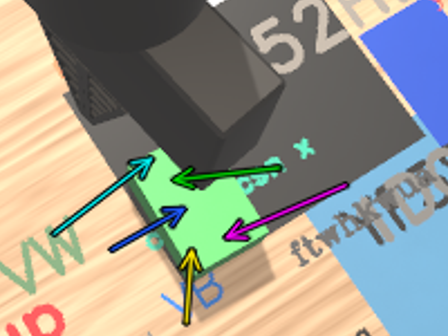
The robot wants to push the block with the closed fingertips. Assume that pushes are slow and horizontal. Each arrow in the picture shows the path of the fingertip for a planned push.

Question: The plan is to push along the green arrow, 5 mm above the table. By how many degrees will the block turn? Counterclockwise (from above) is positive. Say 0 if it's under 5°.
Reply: 30

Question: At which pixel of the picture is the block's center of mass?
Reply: [195, 204]

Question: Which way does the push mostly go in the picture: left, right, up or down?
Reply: left

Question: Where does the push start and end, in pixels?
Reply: From [279, 167] to [174, 180]
